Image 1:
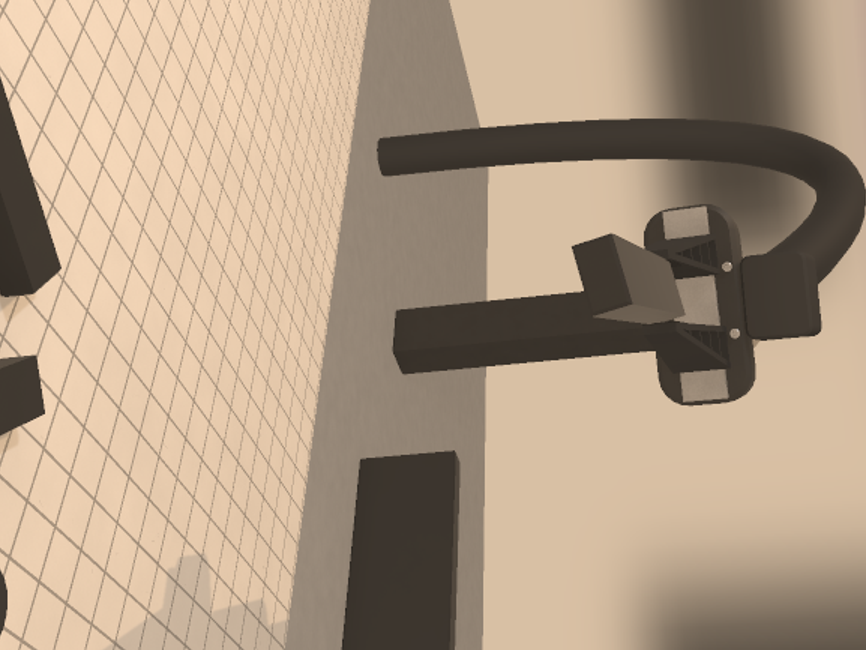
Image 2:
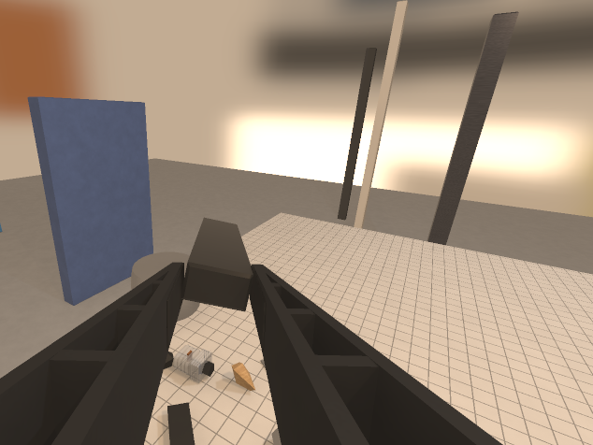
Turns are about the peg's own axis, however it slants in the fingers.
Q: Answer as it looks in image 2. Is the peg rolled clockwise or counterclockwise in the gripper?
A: clockwise
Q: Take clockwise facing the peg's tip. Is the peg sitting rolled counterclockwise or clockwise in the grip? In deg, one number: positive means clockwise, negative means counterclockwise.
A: -10.6
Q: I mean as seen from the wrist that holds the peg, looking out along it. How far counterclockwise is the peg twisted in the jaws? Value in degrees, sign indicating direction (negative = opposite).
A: -10.6
